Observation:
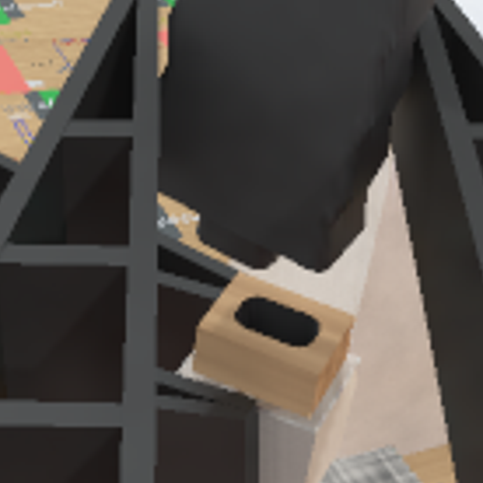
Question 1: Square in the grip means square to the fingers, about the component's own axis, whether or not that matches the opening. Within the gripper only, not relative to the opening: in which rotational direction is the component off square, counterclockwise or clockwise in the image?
Clockwise
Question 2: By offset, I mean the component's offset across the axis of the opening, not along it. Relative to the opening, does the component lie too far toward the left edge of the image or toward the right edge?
It lies too far toward the left edge.
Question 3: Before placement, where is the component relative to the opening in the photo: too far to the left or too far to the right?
It's too far to the left.
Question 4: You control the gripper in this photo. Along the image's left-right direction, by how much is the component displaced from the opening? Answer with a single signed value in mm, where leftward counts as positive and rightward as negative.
+5.7 mm
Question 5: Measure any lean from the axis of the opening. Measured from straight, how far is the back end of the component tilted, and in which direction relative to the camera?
2.2°, away from the camera
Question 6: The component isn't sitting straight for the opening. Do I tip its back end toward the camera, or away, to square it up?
Toward
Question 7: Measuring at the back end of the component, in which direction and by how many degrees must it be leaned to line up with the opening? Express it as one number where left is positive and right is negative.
+5.9°
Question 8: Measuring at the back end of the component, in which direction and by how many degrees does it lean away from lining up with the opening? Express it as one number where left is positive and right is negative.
-5.9°
